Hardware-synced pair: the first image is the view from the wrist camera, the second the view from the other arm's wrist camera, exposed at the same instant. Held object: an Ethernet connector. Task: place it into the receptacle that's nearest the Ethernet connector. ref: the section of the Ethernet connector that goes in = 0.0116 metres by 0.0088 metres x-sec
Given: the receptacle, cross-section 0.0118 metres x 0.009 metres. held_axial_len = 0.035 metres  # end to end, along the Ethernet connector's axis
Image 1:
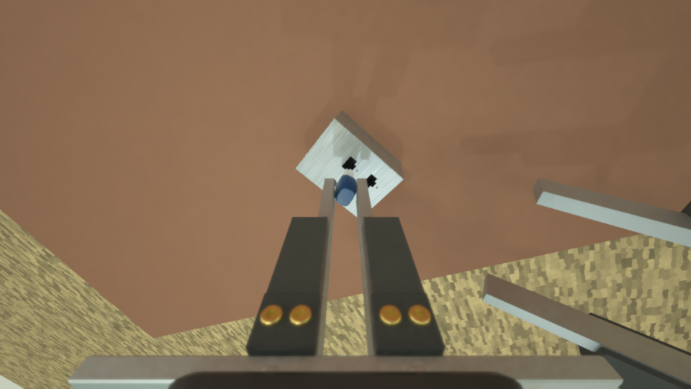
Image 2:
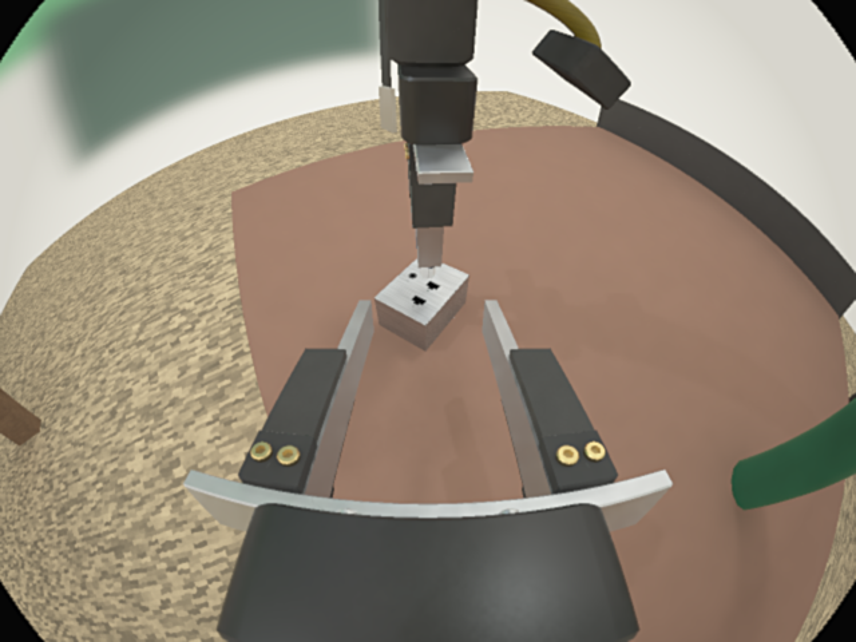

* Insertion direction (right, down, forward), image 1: [0.14, -0.46, 0.88]
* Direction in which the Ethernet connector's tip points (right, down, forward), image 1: [0.02, -0.45, 0.89]
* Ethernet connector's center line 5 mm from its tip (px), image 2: [427, 270]
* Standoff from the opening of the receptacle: 13.3 mm
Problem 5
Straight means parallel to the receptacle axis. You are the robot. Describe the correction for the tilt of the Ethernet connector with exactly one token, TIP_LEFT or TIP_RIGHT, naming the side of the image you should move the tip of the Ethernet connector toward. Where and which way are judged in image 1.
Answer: TIP_RIGHT
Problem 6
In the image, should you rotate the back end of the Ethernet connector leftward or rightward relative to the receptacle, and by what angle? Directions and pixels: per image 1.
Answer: Leftward, 6°
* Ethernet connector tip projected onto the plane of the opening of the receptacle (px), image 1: [348, 170]
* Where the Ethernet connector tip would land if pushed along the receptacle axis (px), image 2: [427, 285]
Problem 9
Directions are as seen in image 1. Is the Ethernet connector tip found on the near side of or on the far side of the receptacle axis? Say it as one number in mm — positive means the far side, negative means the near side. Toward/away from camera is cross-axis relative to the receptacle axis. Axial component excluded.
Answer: 5.2
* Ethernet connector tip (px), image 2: [427, 274]
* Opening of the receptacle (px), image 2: [433, 285]
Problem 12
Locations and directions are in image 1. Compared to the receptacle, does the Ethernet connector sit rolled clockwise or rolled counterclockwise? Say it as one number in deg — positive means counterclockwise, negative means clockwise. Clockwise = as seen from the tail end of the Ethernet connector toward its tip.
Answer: 10
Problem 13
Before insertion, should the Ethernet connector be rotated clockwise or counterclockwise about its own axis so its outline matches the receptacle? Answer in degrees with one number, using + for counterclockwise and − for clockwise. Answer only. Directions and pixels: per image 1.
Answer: -10
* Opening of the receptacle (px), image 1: [349, 164]
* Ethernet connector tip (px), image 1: [346, 176]
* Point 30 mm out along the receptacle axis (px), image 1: [343, 179]
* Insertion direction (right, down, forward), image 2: [-0.01, 0.63, 0.77]
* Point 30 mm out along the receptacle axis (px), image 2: [433, 259]
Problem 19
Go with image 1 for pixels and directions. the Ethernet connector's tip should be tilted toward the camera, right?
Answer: yes
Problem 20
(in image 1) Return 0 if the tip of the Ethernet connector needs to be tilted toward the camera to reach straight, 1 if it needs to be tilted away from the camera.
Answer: 0
